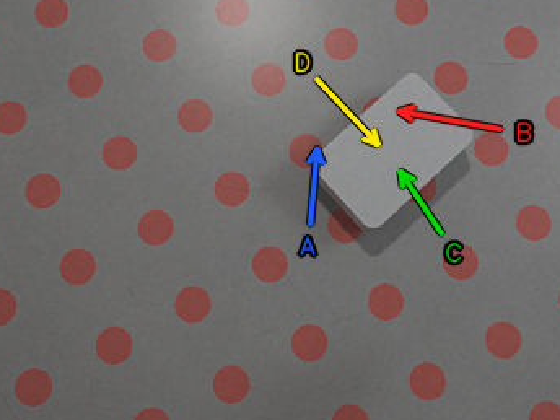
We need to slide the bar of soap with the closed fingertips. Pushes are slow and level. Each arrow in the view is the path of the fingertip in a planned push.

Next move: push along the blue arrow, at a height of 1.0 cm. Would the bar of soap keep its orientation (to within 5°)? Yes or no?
No
